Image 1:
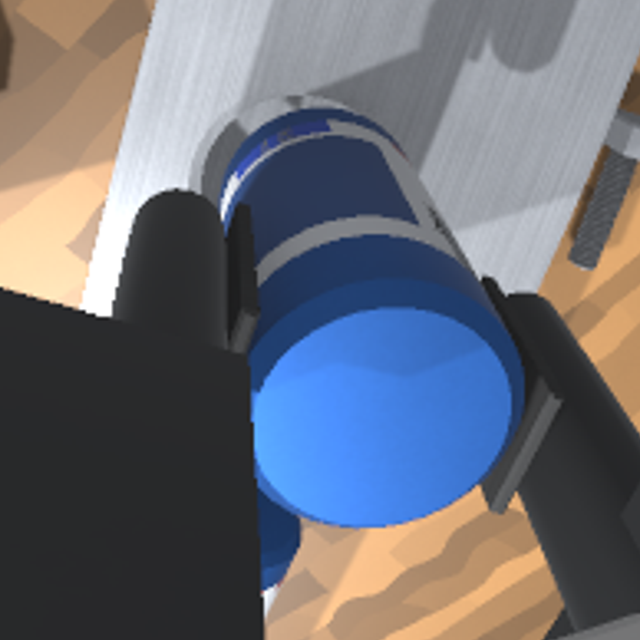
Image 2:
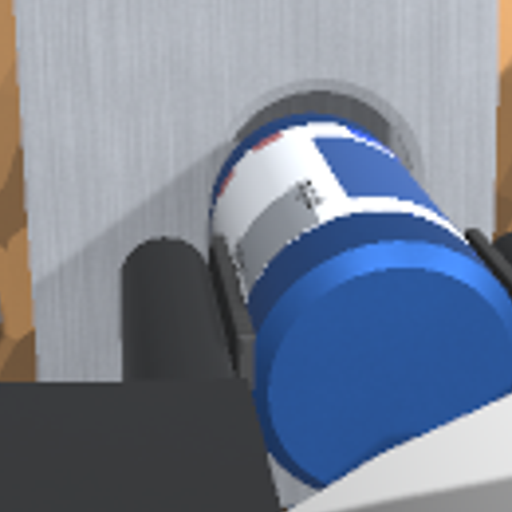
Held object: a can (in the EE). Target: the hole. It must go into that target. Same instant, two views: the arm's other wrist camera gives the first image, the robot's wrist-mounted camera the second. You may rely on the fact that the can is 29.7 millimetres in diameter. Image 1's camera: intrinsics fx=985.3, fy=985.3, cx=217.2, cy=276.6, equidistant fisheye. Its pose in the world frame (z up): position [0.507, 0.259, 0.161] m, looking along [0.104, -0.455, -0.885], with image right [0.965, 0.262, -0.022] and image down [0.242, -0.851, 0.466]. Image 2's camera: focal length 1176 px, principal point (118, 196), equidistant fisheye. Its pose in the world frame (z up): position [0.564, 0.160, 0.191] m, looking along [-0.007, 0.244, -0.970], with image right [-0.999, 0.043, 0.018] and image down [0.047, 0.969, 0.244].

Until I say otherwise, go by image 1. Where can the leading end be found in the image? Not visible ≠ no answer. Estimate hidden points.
(317, 197)
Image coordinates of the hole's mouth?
(299, 191)
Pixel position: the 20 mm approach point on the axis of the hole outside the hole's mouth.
(306, 247)
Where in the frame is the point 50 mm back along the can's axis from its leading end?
(367, 366)
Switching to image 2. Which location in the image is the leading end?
(307, 207)
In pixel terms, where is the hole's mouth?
(317, 191)
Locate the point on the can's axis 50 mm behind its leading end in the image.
(372, 342)
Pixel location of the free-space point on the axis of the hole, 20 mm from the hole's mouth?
(343, 226)
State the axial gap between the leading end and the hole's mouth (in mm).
4 mm
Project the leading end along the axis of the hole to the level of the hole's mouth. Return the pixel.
(302, 200)
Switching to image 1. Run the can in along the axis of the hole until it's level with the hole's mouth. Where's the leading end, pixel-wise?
(315, 187)
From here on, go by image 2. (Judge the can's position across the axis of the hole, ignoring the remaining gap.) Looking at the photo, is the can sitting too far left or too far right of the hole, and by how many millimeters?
Too far left, 2 mm
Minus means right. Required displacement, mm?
-2 mm
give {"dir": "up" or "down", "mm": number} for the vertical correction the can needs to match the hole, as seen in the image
{"dir": "up", "mm": 1}
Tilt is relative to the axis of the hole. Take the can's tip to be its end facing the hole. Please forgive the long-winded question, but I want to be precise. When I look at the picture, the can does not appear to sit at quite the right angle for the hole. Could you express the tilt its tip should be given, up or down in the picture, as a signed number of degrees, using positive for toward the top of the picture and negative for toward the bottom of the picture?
-3°
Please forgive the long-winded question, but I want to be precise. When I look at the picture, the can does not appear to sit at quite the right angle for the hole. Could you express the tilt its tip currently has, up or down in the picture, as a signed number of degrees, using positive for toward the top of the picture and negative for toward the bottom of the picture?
+3°
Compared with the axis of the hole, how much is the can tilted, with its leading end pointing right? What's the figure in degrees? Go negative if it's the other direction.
1
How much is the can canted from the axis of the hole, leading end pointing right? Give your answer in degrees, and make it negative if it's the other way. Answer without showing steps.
1
